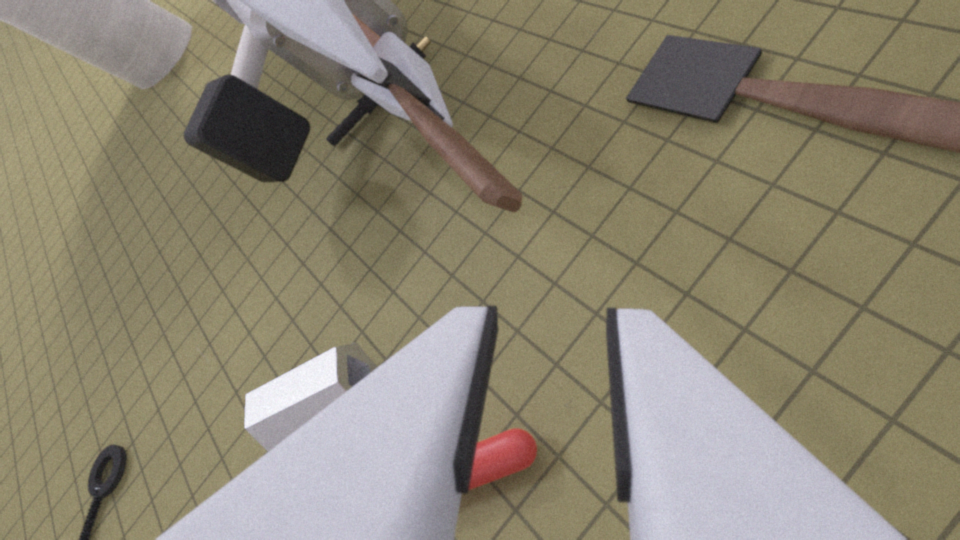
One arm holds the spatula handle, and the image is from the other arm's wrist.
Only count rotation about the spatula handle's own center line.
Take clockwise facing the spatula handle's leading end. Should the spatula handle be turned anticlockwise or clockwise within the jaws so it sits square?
Clockwise

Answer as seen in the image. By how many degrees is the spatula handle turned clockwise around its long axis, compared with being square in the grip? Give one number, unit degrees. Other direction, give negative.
-14

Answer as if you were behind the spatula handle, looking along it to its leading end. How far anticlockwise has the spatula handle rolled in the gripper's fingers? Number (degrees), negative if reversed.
-14

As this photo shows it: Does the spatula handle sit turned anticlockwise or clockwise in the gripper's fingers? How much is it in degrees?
14° anticlockwise
